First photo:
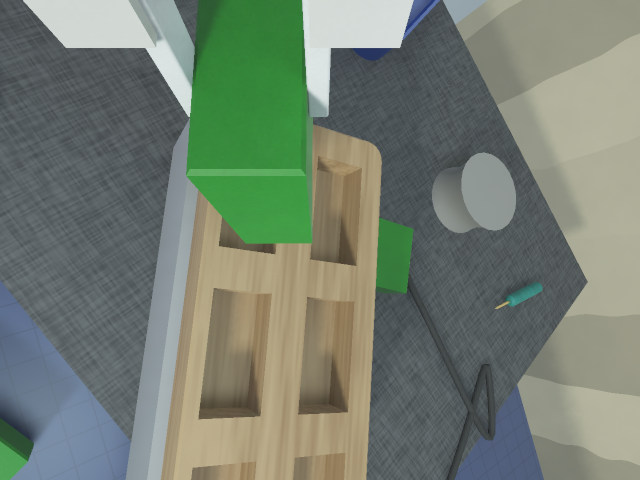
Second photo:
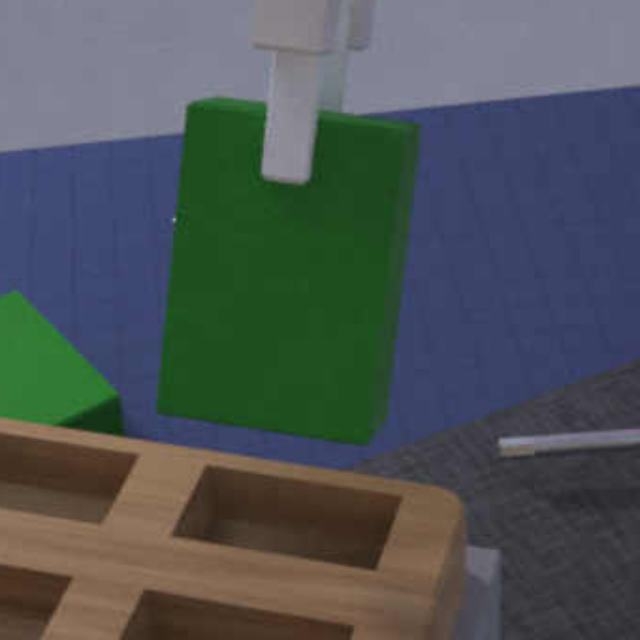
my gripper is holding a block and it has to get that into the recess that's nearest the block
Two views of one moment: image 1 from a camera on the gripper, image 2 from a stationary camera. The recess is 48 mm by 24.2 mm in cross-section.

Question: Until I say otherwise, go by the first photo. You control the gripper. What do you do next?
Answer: Swing the block's tail end 28 degrees right and 4 degrees down in the image, pivoting on its leading end. Turn it 4 degrees clockwise, as seen from its tail end. Move the block 2 mm up in the image. Then push it straight in.
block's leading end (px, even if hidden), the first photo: [280, 180]
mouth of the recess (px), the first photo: [253, 193]
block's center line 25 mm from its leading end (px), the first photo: [272, 151]
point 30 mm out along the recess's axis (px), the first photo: [282, 175]
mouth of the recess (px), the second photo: [288, 516]
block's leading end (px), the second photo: [272, 419]
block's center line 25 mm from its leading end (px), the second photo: [285, 307]
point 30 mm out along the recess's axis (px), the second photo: [279, 416]
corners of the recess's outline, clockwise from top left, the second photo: [205, 464], [403, 495], [376, 570], [170, 536]
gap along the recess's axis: 29 mm
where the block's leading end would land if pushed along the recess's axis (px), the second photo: [281, 514]
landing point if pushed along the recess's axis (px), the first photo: [253, 197]
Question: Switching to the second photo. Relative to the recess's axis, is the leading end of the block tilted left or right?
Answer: left
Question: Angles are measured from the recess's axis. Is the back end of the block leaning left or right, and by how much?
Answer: Right, 11°
